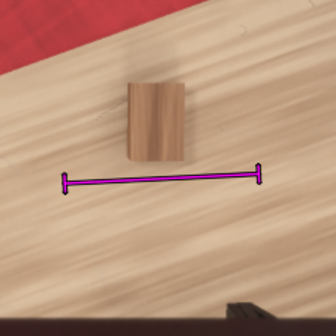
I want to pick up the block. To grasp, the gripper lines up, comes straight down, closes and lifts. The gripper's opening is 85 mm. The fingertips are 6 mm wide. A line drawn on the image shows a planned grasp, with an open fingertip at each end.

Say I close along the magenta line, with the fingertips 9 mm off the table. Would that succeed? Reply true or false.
false
